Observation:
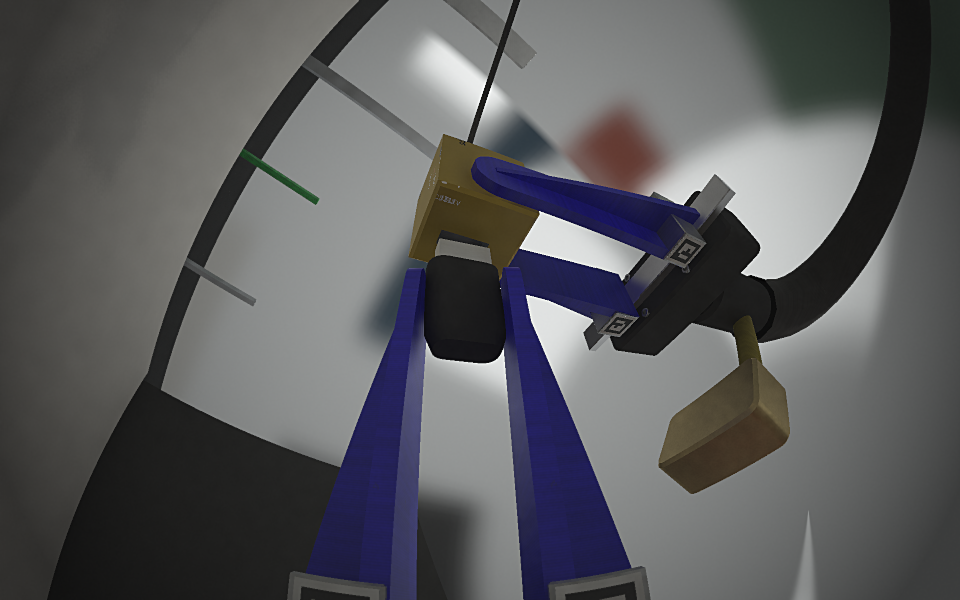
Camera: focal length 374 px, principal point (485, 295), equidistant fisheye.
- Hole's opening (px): (460, 247)
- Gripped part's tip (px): (460, 252)
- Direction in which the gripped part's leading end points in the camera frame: [-0.09, -0.77, 0.64]
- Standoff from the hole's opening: 5.8 mm
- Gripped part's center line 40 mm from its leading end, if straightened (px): (461, 340)
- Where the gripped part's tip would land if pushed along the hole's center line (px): (460, 243)
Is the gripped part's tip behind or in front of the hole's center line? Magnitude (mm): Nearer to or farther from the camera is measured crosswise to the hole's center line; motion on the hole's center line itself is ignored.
In front, 1.9 mm
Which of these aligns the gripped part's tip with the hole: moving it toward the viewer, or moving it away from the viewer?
Away
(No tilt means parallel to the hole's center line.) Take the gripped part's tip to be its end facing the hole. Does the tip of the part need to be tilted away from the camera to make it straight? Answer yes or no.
yes
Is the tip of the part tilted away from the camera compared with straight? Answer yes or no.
no
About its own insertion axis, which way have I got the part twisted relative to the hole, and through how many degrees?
Counterclockwise, through 3.8 degrees.
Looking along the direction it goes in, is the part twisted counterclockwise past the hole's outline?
Yes.
